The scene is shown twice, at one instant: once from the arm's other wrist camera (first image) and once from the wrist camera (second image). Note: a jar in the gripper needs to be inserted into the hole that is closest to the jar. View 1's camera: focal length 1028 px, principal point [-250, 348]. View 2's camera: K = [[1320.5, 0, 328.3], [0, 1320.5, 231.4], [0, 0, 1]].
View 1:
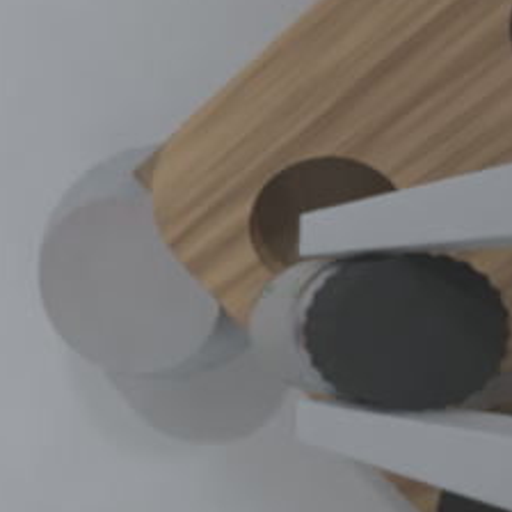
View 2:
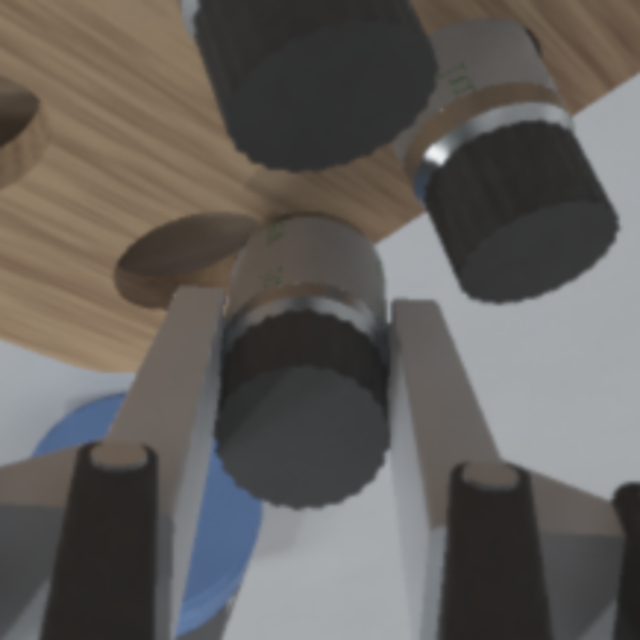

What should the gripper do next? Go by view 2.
Tilt the jar's rear end 12° right and 31° away from the camera, pivoting on its leading end. Shift the jar 14.4 mm left and 3.9 mm toward the camera. Then guide it straight in.
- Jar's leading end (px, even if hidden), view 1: [315, 325]
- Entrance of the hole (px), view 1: [325, 226]
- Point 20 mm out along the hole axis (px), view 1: [298, 265]
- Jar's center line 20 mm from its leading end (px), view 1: [362, 328]
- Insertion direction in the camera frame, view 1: [0.59, -0.36, 0.72]
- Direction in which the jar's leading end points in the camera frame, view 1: [0.20, -0.04, 0.98]
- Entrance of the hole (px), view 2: [194, 263]
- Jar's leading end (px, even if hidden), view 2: [308, 272]
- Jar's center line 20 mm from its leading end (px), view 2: [305, 350]
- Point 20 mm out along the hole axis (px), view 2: [232, 388]
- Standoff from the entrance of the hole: 4.7 mm
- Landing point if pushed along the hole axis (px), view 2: [299, 244]
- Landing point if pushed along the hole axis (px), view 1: [320, 315]
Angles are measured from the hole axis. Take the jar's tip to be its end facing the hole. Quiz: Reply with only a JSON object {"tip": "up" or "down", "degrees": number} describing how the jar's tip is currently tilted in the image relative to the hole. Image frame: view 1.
{"tip": "down", "degrees": 24}
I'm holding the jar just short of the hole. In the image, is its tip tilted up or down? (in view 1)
Down
